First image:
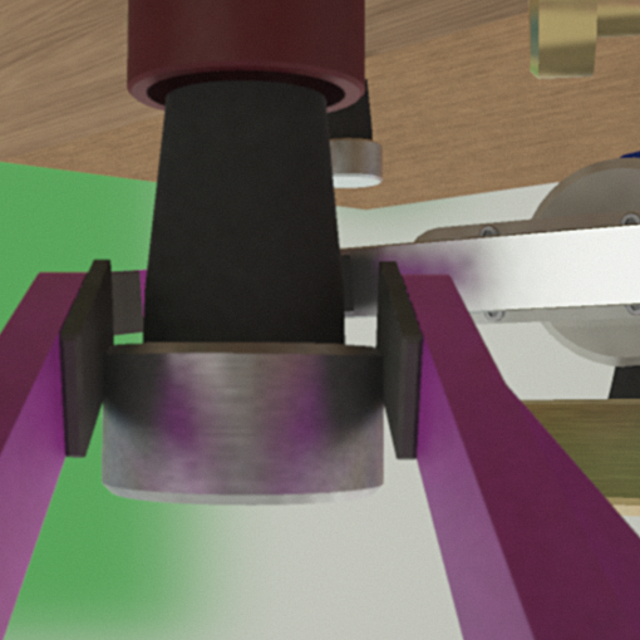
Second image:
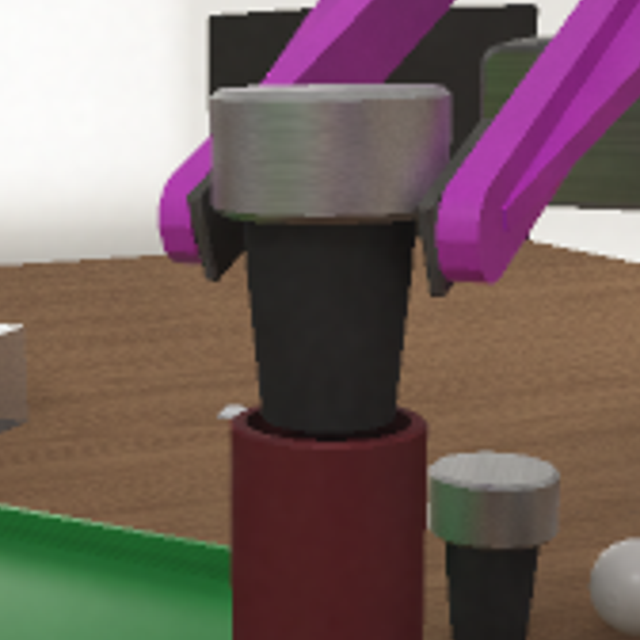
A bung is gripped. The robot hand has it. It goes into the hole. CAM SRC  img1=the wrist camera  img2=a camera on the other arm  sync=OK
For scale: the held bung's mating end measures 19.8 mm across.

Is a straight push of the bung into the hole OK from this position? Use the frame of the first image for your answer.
Yes. It's lined up and straight, so slide it straight in.
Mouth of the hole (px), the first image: (246,95)
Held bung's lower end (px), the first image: (245,100)
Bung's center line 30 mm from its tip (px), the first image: (243,399)
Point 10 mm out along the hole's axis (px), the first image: (245,194)
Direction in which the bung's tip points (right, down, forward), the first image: [0.01, -1.00, 0.06]
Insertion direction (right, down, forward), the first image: [0.01, -1.00, 0.06]
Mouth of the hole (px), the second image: (328,420)
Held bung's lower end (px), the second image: (328,416)
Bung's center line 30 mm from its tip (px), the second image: (329,165)
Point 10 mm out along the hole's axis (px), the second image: (328,338)
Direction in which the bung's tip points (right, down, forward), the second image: [0.02, 0.97, 0.23]
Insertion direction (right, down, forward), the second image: [0.02, 0.97, 0.23]
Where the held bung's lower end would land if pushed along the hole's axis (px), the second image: (328,420)
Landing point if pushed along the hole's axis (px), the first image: (246,95)
